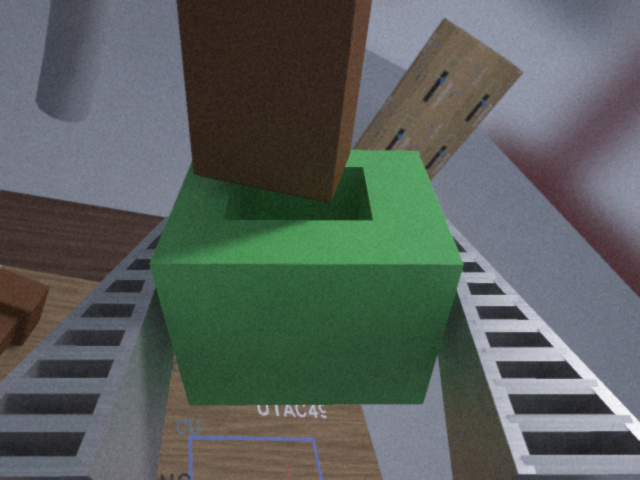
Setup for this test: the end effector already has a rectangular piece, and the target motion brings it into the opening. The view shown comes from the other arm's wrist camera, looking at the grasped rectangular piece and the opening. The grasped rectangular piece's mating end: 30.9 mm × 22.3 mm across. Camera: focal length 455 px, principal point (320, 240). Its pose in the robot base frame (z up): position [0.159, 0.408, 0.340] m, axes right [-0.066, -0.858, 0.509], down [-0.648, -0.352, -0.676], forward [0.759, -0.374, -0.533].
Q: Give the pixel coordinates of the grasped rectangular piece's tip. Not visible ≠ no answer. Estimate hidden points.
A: (276, 167)

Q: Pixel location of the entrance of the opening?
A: (299, 190)

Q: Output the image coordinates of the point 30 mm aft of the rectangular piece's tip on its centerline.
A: (280, 32)

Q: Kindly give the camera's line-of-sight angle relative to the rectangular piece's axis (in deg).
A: 60°

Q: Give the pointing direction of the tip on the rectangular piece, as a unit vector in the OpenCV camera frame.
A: [-0.09, 0.78, 0.62]

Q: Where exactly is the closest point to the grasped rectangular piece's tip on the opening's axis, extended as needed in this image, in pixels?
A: (299, 179)

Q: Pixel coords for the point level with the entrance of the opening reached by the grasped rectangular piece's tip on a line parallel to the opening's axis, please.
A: (276, 179)

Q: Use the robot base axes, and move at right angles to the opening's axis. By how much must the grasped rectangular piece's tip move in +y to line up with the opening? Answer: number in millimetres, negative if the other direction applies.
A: -4

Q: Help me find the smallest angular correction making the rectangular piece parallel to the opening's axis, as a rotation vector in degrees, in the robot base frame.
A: [-4, 1, 0]

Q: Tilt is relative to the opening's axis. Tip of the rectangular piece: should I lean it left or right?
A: Right.

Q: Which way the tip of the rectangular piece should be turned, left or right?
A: It should be turned to the right.

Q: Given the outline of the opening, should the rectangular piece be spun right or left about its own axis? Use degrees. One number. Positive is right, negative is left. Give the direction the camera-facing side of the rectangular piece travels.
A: 14

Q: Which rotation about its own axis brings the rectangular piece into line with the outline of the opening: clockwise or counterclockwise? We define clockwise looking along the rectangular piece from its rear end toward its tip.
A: Counterclockwise

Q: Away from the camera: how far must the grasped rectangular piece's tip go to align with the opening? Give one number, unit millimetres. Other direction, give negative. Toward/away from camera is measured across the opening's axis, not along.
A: -5

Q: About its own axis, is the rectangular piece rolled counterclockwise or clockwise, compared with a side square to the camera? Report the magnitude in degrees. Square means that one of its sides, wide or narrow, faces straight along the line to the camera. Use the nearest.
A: Clockwise, 17°

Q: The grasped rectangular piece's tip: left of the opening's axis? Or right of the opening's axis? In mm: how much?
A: Left, 5 mm
